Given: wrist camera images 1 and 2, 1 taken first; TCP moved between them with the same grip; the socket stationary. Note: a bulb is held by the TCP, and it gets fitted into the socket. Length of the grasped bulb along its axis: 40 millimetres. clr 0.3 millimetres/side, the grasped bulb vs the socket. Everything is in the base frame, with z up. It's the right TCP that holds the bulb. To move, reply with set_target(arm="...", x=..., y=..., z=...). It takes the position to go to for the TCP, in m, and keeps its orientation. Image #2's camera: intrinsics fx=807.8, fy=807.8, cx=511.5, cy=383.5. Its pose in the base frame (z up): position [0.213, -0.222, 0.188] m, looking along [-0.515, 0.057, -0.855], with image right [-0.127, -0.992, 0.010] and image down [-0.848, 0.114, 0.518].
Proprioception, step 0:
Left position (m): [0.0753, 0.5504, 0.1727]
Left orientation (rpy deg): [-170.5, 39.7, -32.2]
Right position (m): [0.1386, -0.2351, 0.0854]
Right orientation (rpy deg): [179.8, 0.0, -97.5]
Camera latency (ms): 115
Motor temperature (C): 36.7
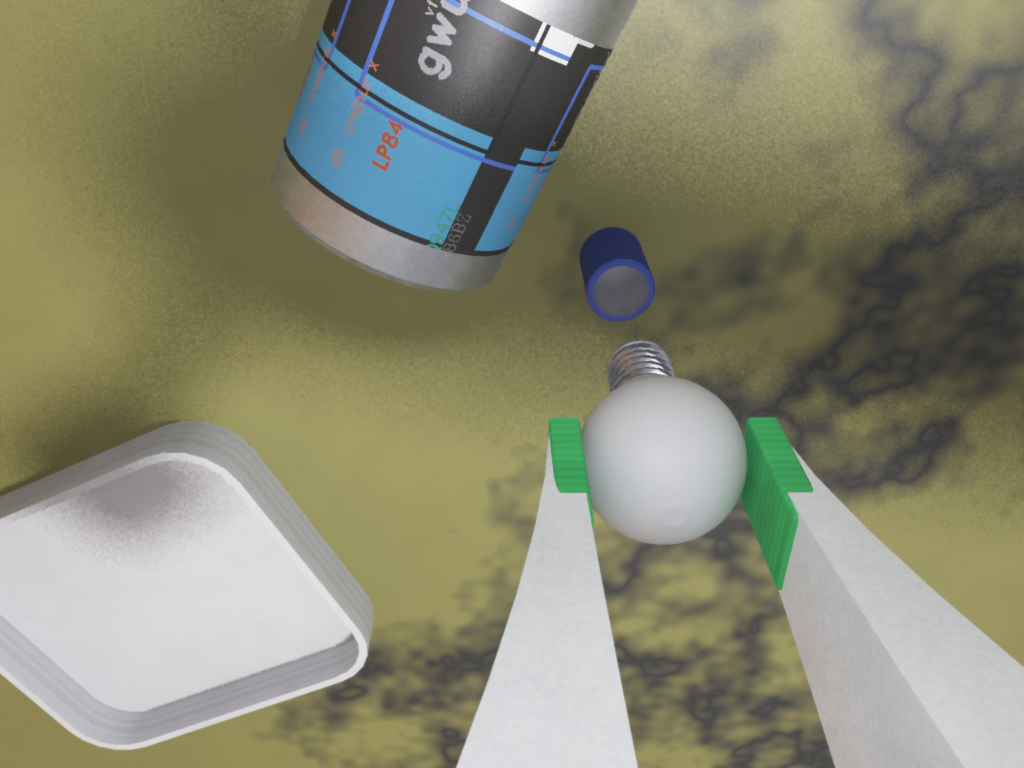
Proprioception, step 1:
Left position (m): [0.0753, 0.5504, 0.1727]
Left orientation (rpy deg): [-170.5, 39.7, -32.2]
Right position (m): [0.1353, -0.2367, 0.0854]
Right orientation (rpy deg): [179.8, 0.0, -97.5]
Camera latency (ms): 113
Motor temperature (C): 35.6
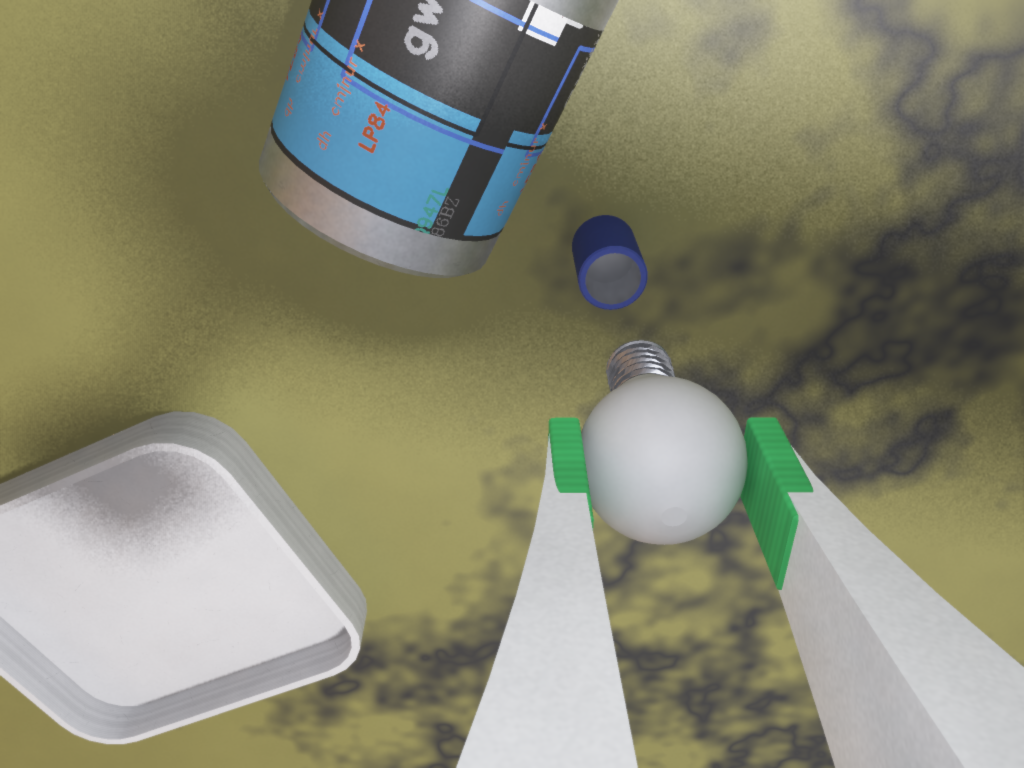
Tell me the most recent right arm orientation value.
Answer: [179.8, 0.0, -97.5]
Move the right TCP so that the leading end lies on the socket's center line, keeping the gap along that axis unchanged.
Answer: set_target(arm="right", x=0.1351, y=-0.2367, z=0.0854)
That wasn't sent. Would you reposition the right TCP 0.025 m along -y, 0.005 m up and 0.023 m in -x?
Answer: set_target(arm="right", x=0.1123, y=-0.2617, z=0.0904)
